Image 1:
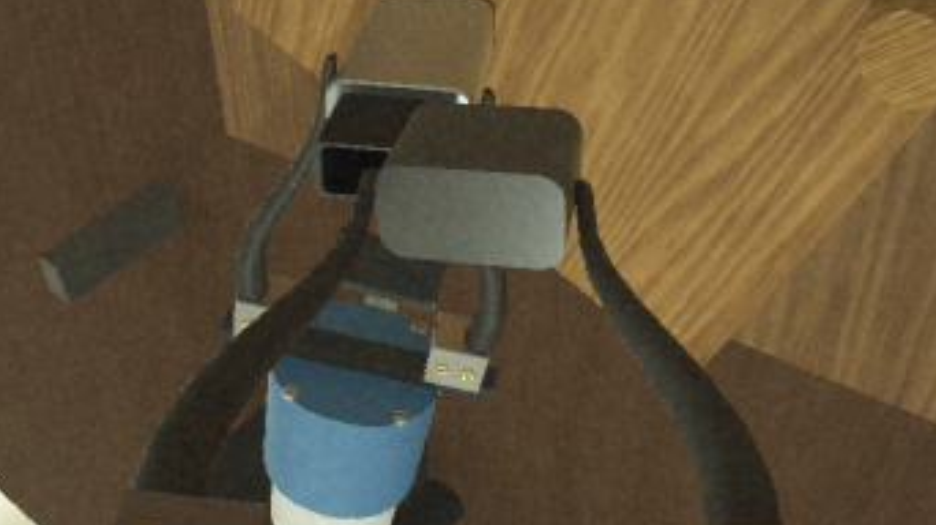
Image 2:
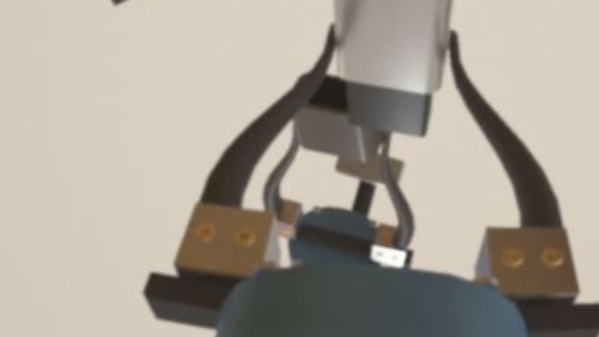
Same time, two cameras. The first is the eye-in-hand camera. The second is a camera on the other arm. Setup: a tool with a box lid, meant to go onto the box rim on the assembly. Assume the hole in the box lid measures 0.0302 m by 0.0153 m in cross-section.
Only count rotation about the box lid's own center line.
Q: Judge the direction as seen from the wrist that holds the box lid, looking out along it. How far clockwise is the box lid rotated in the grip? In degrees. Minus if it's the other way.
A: -5
